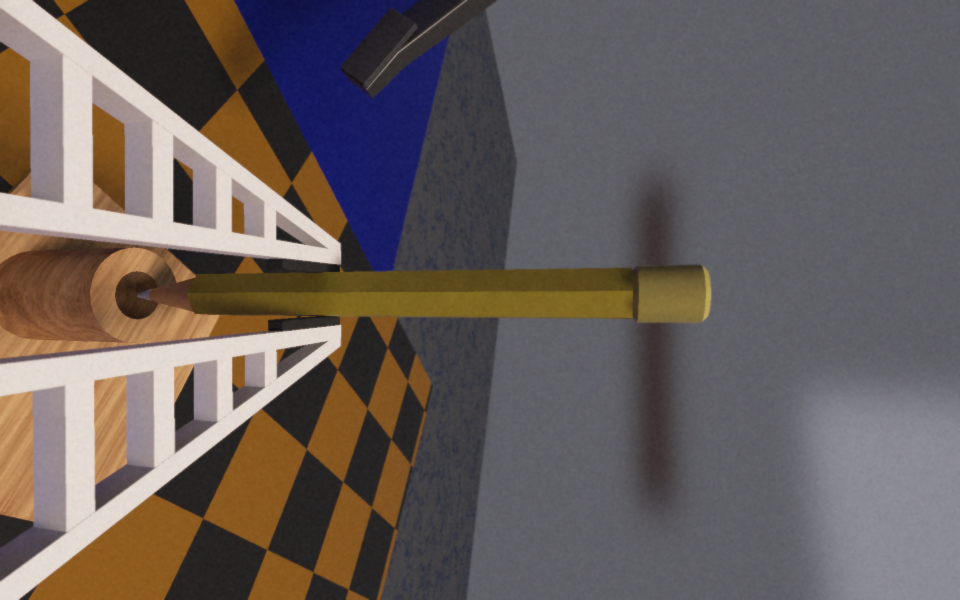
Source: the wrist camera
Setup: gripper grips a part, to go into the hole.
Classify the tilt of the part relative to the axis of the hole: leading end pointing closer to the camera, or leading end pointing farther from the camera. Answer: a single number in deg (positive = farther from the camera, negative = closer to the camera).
0
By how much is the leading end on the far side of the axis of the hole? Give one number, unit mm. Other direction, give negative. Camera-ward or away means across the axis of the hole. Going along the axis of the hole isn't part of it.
0.0
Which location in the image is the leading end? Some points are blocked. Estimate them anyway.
(138, 295)
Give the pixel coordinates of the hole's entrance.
(138, 295)
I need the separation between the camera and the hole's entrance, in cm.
14.8 cm
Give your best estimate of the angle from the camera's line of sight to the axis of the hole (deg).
41
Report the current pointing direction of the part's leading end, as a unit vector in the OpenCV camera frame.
[-0.97, 0.00, 0.25]
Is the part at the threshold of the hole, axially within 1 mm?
Yes
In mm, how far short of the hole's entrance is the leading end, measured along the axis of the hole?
0.2 mm
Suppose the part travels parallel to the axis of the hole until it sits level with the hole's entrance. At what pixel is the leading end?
(138, 295)
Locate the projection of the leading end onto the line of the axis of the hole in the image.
(138, 295)
